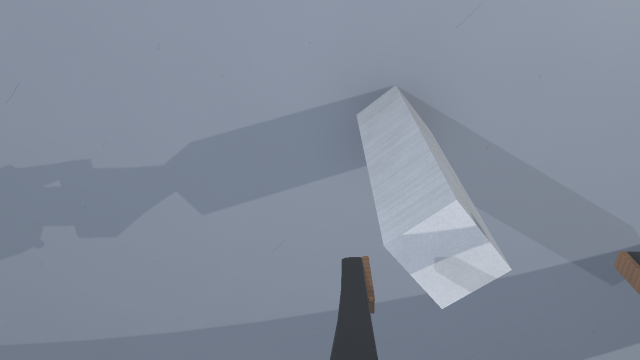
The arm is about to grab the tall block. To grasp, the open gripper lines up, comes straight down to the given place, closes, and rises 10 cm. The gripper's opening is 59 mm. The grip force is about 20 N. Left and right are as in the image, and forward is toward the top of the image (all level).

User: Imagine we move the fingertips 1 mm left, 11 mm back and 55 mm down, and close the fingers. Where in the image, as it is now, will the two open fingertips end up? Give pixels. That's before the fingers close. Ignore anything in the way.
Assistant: (350, 191) and (515, 187)

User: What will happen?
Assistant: It's held firmly, and lifts cleanly.
